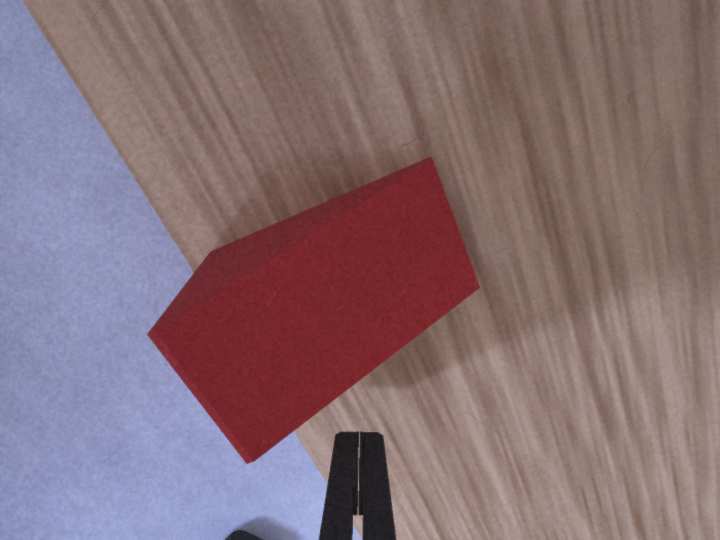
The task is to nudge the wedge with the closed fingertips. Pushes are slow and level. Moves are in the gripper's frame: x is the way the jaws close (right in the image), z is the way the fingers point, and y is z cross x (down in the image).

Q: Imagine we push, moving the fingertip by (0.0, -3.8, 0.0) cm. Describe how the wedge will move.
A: It slides, and turns counterclockwise by about 10° (seen from above).

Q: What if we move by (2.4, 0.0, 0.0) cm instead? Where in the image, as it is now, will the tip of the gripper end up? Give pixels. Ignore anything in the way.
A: (435, 437)

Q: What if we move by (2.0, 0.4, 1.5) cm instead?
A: (419, 413)
